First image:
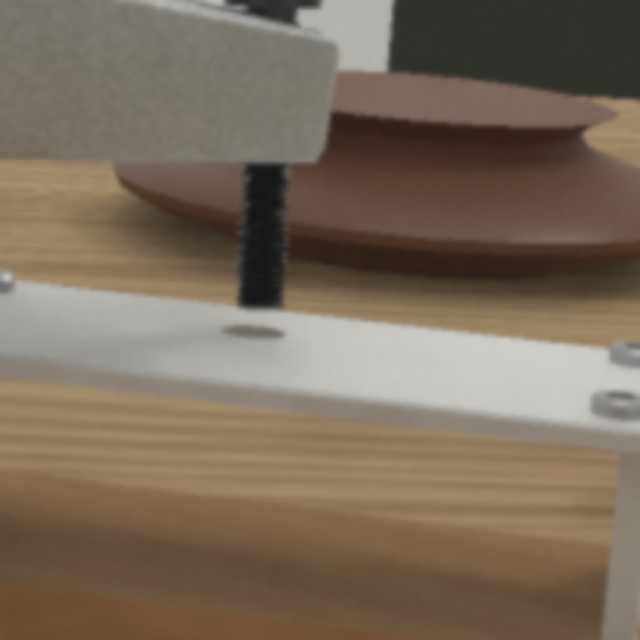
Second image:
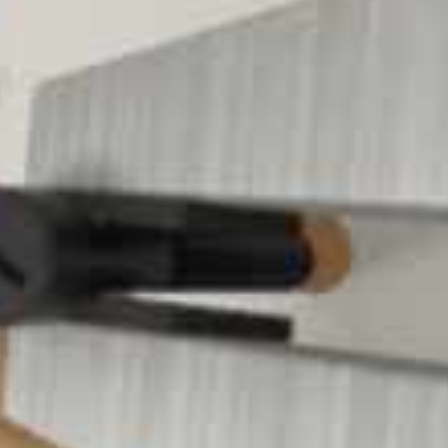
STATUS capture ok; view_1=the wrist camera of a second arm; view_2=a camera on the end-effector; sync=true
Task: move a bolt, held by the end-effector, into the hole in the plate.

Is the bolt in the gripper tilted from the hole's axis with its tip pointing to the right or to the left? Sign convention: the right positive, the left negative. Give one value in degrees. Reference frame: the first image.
2
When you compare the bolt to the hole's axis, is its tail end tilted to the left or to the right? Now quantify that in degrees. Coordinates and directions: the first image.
2° left
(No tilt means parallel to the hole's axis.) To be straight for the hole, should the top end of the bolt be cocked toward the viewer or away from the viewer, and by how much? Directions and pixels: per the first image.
Toward the viewer, 2°
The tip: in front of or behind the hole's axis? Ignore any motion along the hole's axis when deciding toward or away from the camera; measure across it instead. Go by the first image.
behind
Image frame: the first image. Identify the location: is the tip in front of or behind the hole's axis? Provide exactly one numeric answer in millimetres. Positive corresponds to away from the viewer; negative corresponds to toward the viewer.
0.9
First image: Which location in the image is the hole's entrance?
(253, 332)
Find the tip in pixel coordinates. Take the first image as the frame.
(260, 307)
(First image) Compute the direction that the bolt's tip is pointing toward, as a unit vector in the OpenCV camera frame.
[-0.05, 0.99, 0.11]
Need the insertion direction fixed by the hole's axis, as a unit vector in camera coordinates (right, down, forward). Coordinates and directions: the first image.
[-0.09, 0.99, 0.14]
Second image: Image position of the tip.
(287, 260)
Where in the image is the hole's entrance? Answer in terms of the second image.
(314, 253)
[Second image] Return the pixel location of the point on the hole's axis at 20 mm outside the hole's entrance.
(143, 237)
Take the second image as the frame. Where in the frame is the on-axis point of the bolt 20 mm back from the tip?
(118, 258)
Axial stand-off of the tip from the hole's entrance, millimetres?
2.3 mm
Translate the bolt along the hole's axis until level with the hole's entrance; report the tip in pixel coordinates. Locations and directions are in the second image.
(305, 262)
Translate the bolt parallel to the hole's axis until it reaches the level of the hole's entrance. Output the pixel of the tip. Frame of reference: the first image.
(258, 330)
